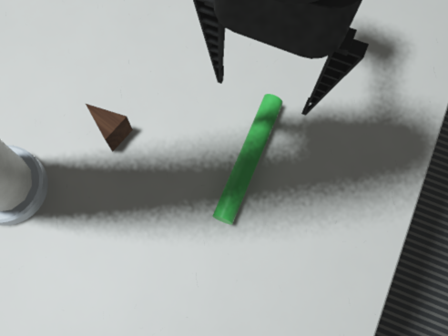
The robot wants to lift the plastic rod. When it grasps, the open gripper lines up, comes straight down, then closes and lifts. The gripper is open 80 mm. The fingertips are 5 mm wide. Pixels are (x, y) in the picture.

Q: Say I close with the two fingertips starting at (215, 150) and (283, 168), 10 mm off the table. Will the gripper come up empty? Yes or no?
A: No
